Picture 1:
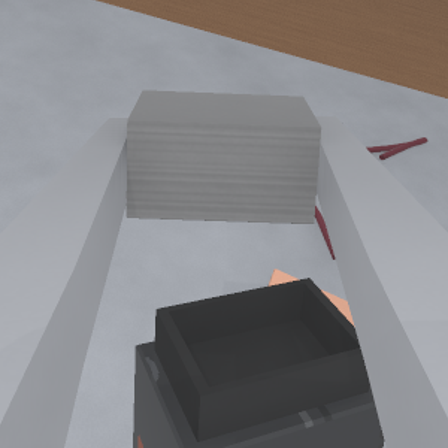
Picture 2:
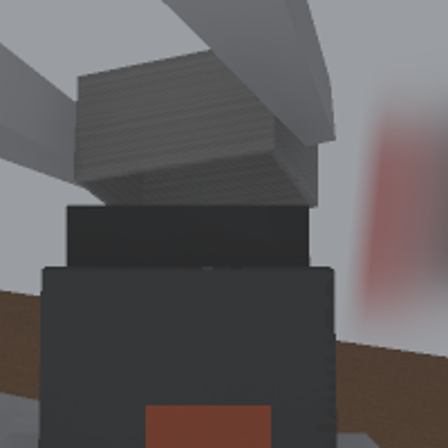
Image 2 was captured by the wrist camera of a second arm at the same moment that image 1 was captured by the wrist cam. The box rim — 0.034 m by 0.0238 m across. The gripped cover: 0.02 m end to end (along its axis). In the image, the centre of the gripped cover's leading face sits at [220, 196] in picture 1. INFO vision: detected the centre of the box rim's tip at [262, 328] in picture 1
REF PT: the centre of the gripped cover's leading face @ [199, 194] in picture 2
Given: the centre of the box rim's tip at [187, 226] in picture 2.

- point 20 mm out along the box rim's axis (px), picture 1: [271, 234]
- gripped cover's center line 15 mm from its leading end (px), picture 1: [223, 130]
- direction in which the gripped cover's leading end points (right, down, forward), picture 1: [-0.04, 0.97, 0.22]
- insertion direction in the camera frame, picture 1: [-0.07, 0.95, 0.31]
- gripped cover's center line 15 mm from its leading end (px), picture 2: [200, 118]
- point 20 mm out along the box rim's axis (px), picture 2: [187, 100]
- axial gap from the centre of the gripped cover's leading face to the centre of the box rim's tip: 13.5 mm
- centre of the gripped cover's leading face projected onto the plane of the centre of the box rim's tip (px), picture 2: [199, 267]
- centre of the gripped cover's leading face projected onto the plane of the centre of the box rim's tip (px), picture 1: [216, 250]
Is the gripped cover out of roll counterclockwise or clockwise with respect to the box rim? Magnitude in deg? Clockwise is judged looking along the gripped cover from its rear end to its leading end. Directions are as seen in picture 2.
23° clockwise
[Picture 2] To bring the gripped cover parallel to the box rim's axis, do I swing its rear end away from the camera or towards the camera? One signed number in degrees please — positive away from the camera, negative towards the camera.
-5
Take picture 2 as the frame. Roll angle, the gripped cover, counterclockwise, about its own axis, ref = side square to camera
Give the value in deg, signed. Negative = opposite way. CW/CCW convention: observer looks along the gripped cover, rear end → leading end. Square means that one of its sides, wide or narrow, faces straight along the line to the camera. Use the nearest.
-22
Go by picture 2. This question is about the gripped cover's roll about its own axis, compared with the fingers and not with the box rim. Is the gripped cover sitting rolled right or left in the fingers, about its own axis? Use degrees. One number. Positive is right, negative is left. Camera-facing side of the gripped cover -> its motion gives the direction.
0
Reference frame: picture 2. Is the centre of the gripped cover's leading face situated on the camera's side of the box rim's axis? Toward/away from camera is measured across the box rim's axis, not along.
no
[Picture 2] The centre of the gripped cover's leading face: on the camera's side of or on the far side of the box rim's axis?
far side
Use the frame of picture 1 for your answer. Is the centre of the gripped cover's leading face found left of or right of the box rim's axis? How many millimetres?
10.7 mm left
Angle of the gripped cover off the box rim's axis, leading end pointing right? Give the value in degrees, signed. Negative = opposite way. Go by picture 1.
+1
